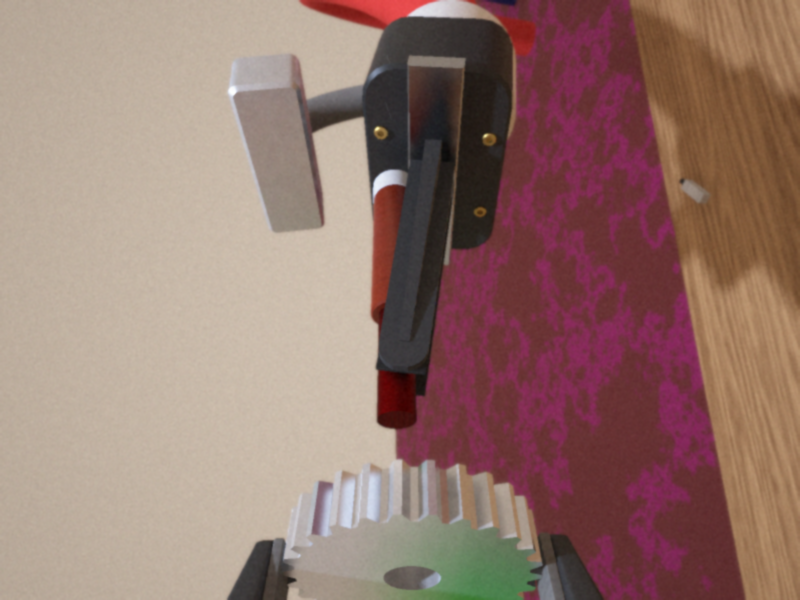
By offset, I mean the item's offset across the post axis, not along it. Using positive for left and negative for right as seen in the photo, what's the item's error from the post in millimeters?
-3.2 mm

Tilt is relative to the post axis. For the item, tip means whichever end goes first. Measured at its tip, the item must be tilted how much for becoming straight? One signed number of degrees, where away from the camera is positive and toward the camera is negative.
-11.0°

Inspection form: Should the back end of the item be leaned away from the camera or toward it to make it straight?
The back end should be leaned 11.0° away from the camera.

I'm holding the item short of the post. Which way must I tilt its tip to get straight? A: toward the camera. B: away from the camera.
A

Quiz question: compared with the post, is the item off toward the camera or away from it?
Toward it
